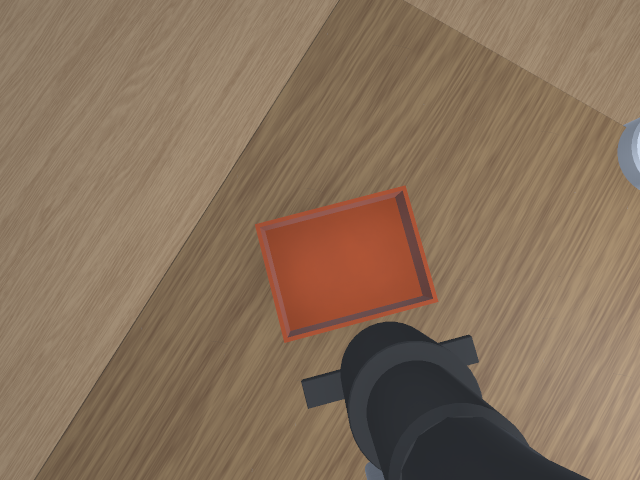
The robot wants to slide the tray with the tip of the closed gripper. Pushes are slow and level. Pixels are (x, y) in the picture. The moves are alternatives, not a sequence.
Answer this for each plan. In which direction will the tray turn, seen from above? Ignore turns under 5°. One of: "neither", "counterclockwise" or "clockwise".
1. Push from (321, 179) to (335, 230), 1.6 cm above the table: neither
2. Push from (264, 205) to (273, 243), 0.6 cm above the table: counterclockwise
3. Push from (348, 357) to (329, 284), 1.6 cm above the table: clockwise
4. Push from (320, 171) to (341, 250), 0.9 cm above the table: neither
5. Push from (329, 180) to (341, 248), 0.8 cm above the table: neither
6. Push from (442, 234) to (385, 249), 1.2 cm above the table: neither
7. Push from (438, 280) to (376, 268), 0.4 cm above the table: neither
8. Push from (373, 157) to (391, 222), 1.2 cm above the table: clockwise
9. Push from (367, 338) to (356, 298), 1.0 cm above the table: neither
